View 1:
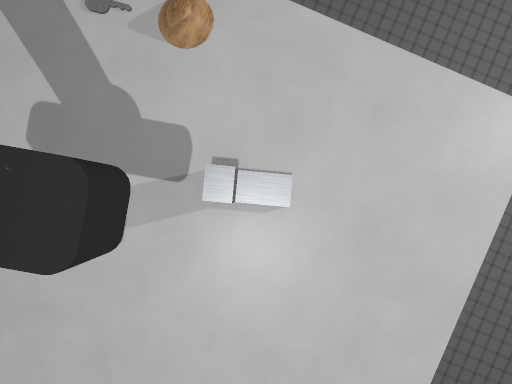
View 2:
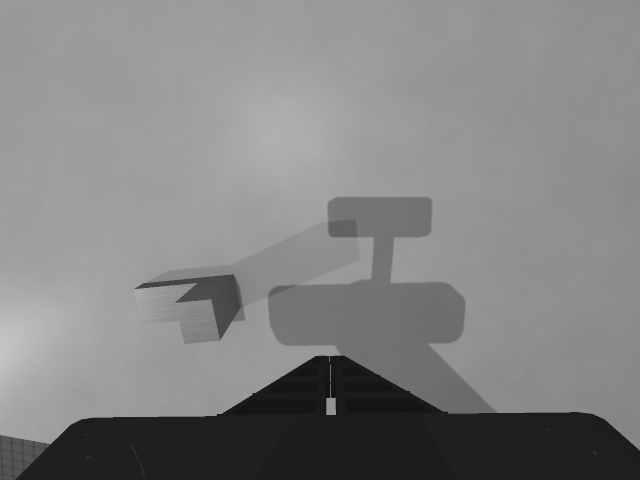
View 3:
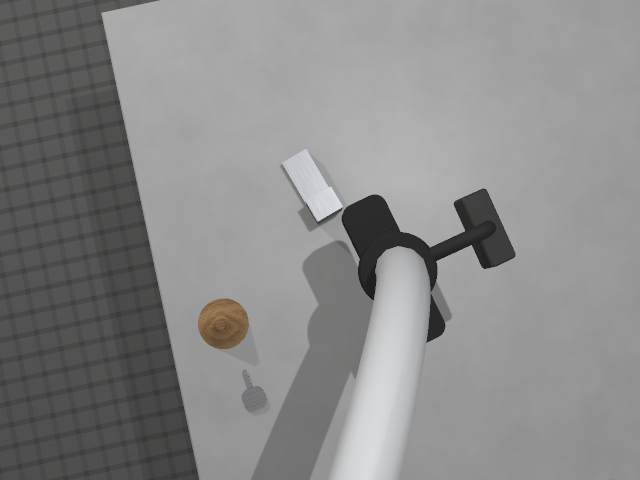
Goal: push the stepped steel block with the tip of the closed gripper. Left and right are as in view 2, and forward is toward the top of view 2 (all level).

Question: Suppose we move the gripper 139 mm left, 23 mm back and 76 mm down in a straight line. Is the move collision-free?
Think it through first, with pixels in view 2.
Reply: Path of the gripper's tip: (329, 362) to (141, 320)
Height above the table: 138 mm to 62 mm
Nothing is in the way.
Answer: Yes.
